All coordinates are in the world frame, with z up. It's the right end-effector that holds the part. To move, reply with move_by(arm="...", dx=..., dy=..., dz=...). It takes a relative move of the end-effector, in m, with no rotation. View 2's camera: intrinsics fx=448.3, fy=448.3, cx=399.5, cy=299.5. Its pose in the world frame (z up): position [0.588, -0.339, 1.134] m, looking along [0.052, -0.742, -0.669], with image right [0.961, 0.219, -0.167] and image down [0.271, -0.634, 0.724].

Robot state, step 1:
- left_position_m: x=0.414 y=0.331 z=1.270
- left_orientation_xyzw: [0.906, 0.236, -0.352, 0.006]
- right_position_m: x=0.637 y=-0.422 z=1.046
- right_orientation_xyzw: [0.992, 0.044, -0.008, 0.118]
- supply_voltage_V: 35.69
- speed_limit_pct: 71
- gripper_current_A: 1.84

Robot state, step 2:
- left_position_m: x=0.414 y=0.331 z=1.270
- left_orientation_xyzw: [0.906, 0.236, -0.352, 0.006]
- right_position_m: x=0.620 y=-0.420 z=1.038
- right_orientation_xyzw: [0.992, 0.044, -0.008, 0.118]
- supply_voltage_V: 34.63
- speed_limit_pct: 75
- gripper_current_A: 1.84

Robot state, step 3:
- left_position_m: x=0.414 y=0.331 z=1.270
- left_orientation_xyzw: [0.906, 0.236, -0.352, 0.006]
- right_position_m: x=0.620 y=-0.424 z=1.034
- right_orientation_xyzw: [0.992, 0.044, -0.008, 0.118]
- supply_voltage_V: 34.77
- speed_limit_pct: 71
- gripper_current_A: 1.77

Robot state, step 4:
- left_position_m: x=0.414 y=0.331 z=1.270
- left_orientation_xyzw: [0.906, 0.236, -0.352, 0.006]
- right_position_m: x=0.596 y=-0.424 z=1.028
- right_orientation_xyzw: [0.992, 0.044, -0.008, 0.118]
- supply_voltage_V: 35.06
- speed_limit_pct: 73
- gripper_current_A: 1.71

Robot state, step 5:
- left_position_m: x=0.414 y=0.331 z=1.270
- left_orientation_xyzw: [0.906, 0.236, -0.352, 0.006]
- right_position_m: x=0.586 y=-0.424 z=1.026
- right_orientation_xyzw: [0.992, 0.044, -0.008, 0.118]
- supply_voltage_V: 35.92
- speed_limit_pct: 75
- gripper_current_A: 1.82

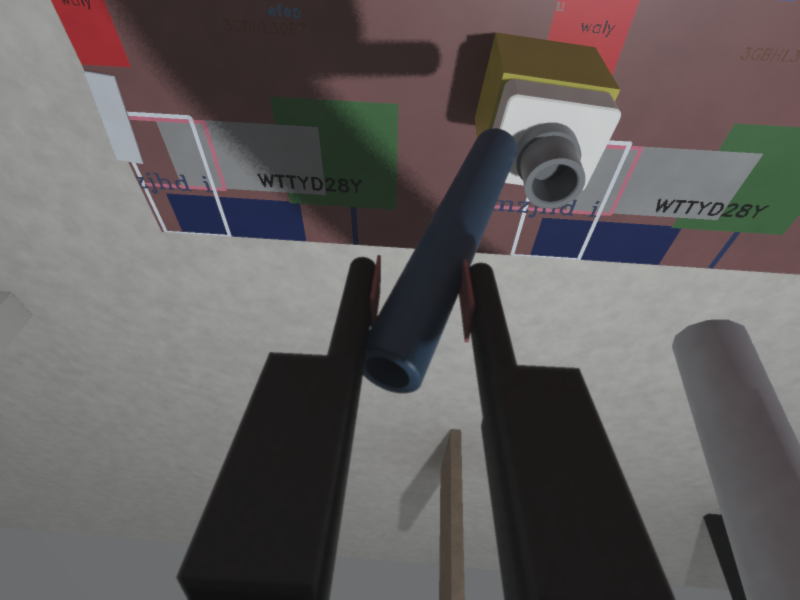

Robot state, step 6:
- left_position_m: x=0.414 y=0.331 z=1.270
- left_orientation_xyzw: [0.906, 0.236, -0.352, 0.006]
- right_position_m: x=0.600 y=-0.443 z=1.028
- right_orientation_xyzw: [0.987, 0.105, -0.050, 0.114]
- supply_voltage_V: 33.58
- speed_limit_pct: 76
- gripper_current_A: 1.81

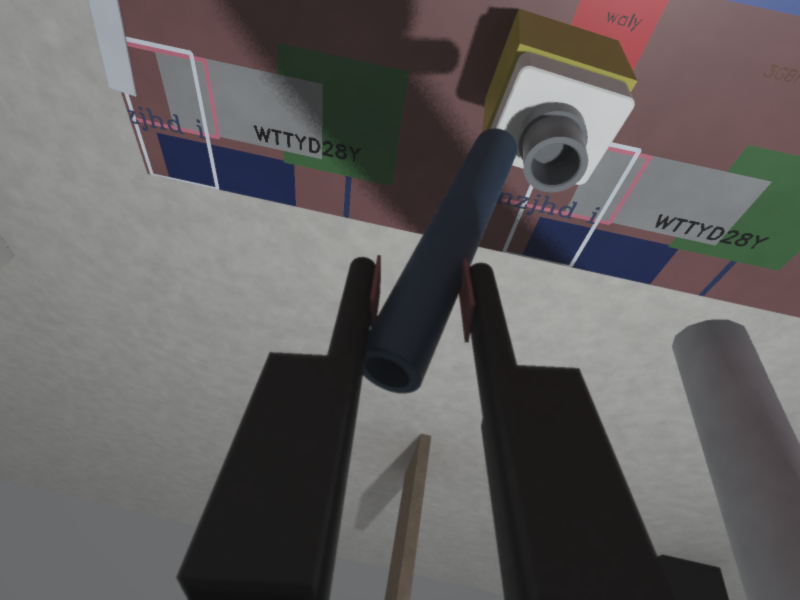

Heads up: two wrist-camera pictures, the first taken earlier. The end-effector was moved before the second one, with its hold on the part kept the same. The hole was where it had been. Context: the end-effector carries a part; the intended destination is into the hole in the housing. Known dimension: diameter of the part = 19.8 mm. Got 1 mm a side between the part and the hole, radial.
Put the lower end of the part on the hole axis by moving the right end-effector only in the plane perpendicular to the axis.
move_by(arm="right", dx=0.030, dy=-0.001, dz=0.000)

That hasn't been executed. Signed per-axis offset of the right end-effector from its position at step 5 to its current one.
x=0.014 y=-0.019 z=0.002

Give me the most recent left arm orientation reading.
[0.906, 0.236, -0.352, 0.006]
